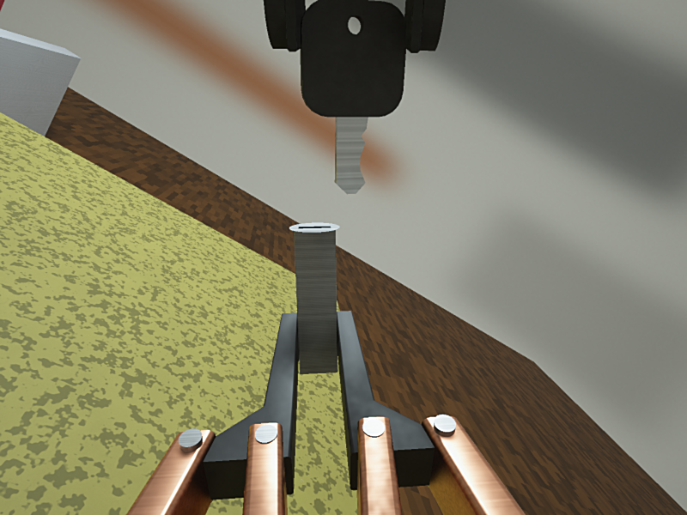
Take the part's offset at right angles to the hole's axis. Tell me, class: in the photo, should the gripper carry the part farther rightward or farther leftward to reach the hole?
It should carry it farther leftward.
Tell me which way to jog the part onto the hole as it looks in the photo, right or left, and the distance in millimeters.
Left, 10.4 millimeters
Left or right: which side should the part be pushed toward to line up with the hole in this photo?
left
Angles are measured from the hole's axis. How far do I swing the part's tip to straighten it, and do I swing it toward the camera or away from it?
8°, toward the camera
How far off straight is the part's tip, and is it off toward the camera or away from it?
8°, away from the camera
